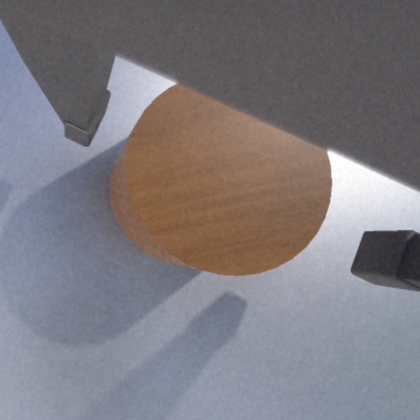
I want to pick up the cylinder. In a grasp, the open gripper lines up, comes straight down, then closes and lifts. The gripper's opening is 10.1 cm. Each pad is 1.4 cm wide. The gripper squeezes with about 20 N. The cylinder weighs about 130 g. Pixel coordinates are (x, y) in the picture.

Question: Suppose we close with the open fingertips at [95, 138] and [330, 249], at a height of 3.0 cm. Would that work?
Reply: Yes
